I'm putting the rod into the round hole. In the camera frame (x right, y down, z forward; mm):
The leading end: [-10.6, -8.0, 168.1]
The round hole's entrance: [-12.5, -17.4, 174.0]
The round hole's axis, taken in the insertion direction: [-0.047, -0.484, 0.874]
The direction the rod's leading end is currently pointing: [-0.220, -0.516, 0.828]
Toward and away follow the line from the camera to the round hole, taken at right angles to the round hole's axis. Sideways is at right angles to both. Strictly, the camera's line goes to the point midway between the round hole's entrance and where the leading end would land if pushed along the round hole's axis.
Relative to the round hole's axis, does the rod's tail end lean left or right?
Right
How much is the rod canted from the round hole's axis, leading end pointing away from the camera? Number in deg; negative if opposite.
-2.3
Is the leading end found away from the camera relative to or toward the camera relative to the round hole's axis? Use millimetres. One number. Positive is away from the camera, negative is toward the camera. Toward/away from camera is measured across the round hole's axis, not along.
5.3
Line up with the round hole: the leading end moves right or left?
Left
